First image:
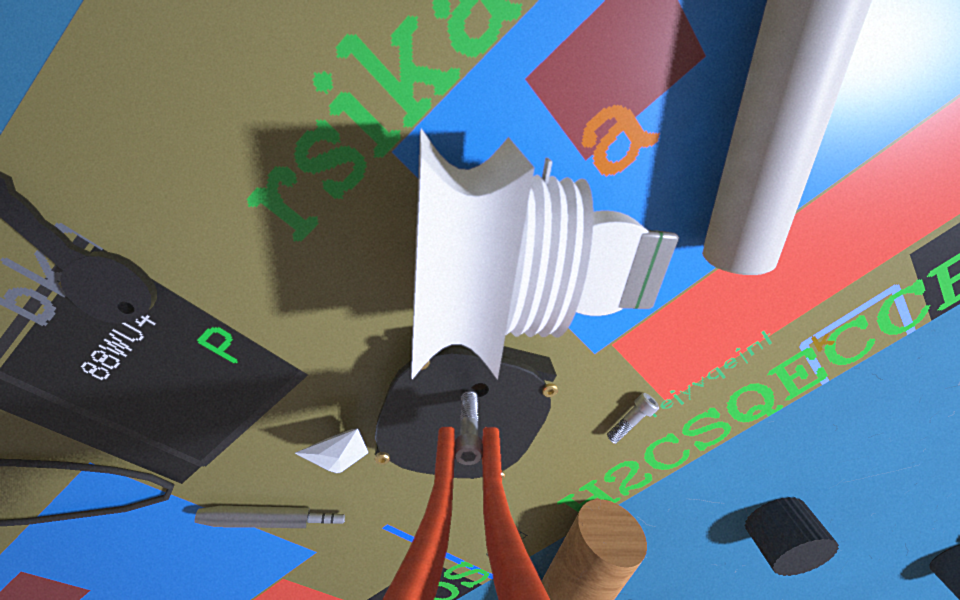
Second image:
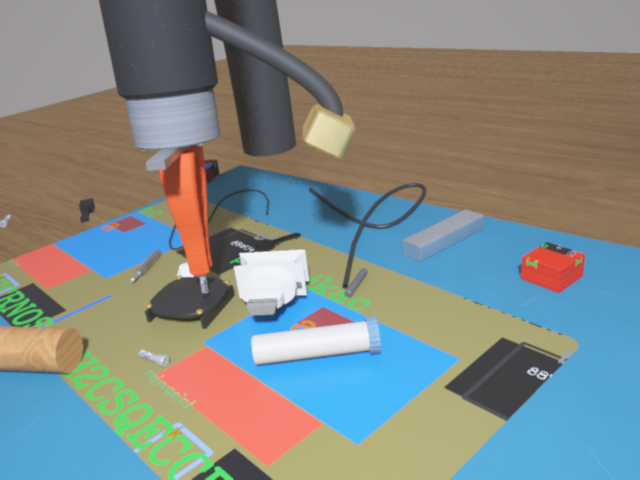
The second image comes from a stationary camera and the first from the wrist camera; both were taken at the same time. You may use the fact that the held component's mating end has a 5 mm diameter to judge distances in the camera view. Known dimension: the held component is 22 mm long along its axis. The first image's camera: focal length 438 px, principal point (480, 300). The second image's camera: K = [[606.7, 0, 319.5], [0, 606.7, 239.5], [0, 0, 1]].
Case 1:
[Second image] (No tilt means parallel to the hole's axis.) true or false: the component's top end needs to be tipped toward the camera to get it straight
true

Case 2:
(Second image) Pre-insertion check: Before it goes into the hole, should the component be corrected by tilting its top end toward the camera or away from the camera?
Its top end should be tilted 5.9° toward the camera.

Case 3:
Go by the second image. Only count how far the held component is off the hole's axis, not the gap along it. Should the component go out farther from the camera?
No

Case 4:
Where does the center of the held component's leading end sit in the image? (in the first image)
(469, 397)

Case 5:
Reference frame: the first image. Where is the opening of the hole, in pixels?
(479, 390)

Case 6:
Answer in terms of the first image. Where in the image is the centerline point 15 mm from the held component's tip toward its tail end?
(468, 435)

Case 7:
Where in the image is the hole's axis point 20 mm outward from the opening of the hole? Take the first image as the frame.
(488, 441)

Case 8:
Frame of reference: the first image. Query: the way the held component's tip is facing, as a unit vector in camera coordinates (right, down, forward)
[-0.01, -0.52, 0.86]

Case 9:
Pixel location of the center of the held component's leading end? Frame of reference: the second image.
(205, 292)

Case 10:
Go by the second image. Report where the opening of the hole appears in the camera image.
(206, 295)

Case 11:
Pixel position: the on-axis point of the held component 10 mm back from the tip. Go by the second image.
(203, 279)

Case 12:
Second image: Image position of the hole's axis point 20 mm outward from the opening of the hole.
(201, 272)

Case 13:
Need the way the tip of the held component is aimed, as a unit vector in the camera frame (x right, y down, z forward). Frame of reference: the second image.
[0.10, 0.94, 0.34]

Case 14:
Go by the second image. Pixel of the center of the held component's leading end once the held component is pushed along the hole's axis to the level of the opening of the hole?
(205, 293)

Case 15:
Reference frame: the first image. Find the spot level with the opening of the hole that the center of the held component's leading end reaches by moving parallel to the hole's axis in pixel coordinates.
(468, 393)

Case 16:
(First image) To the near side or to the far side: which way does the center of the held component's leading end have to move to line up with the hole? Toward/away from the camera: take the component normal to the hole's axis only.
Near side

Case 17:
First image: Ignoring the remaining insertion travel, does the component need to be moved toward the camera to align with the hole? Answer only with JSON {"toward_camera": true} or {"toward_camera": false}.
{"toward_camera": true}

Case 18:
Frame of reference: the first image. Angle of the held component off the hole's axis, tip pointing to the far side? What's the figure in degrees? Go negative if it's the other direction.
+1.3
